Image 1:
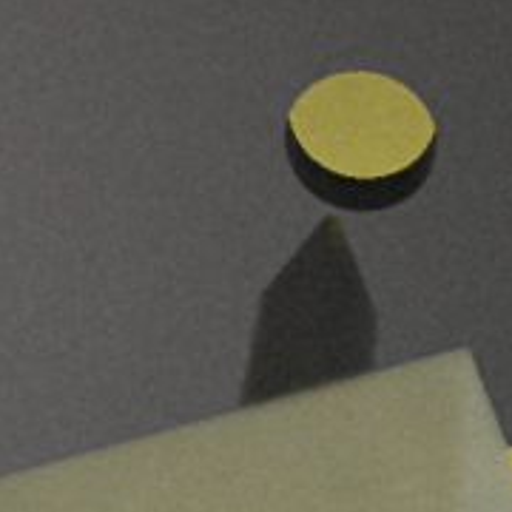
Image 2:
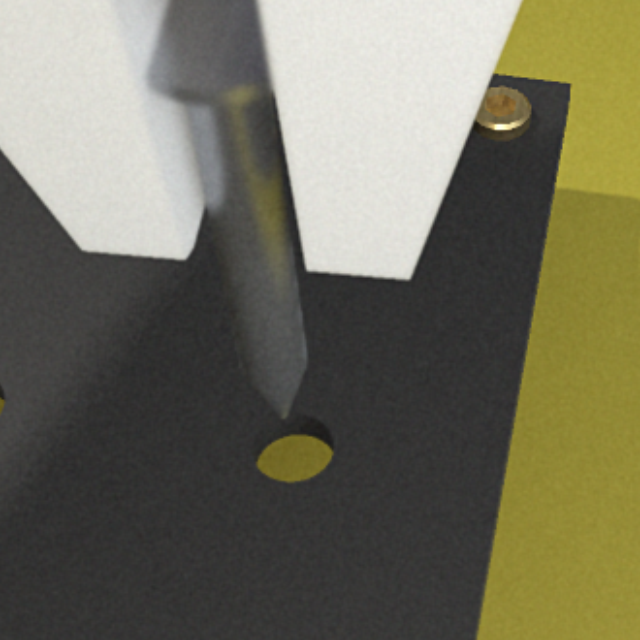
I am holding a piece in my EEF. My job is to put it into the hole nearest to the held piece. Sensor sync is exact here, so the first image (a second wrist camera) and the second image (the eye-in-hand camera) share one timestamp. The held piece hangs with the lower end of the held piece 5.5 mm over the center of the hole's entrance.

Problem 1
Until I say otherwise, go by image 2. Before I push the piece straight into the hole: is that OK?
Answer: No. Swing the piece's tail end 3° away from the viewer, pivoting on its tip. Shift the piece 0.9 mm away from the viewer. Then slide it straight in.
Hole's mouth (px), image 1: (360, 143)
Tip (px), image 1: (331, 222)
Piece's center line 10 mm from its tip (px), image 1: (307, 381)
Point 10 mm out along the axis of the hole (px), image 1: (352, 280)
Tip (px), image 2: (282, 414)
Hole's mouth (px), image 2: (293, 447)
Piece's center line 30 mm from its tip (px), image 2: (230, 111)
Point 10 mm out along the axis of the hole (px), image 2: (279, 364)
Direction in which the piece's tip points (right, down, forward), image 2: [-0.07, 0.53, 0.84]
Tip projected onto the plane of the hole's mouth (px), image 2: (290, 458)
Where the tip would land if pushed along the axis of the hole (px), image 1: (336, 150)
